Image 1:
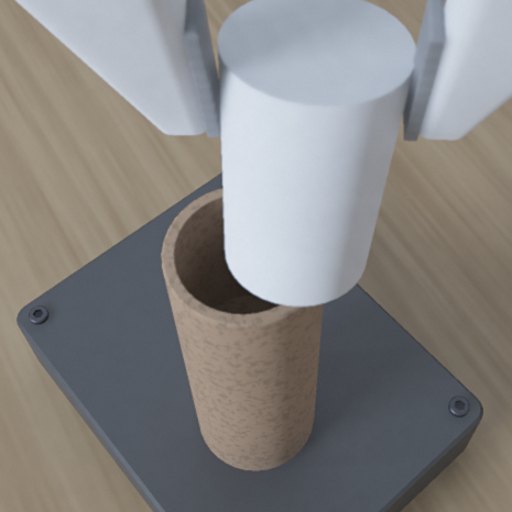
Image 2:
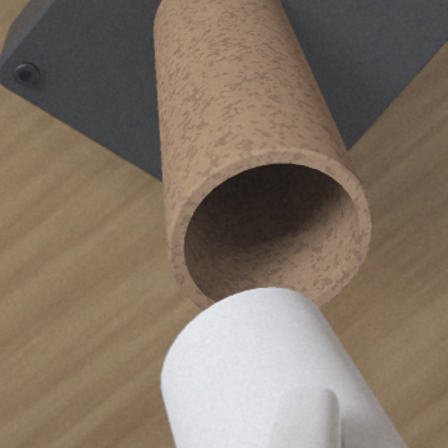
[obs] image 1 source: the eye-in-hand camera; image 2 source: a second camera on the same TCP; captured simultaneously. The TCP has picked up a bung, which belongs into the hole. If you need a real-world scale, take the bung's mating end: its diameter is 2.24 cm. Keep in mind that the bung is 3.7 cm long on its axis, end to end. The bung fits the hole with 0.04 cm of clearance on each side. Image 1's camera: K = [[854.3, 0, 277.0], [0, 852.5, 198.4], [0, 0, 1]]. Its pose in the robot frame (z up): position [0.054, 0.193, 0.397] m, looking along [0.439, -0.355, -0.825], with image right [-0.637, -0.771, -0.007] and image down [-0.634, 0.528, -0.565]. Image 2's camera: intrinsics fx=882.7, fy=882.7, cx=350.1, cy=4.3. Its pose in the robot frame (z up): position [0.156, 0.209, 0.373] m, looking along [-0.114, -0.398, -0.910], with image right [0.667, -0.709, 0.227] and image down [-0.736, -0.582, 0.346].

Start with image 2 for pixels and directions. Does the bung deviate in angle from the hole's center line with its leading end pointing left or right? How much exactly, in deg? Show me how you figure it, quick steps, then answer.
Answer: Leading end at (247,360)
10 mm back along its center line: (274,421)
If it were straight, that would be at (258,423)
The difference has a component of 16.5 px right
At about 9.07 px/mm, that's 16.5 / 9.07 = 1.8 mm
Its rear end leans asin(1.8 / 10) = 10° that way, so its leading end points left
Answer: Left, 10 degrees
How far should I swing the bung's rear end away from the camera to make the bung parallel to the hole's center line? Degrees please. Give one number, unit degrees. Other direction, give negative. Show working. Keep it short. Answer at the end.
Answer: If it were straight, the bung would be seen about 43° from end-on
It's seen about 47° from end-on
Its rear end leans 47 - 43 = 4° farther from the camera, so its leading end points closer to the camera
Answer: -4
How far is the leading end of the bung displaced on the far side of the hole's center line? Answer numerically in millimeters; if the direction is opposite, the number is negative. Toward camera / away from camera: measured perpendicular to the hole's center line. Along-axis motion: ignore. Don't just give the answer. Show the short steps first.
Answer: Image 2: leading end at (247,360), hole at (273,240)
Image 1: leading end at (296,250), hole at (244,251)
Let g be the gap along the axis, d the offset away from image 2's camera, and s the offset to the right in image 2
s ≈ -6.2 mm
In image 2 it looks 12.8 mm out along the axis: 0.59 g + 0.81 d + 0.04 s = 12.8
In image 1 it looks 7.8 mm across the axis (right is positive): 1.0 d + 0.08 s = 7.8
Solving: g = 10.7 mm, d = 8.3 mm
Answer: 8.3
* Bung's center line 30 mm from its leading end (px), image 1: (312,91)
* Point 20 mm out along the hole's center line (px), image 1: (238,180)
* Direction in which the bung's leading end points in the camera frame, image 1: [-0.05, 0.71, 0.71]
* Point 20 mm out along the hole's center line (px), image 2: (300,347)
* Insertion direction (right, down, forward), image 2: [-0.23, -0.35, 0.91]
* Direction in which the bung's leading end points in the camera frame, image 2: [-0.41, -0.36, 0.84]
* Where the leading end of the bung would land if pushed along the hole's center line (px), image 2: (237,303)
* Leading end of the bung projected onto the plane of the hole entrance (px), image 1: (295,284)
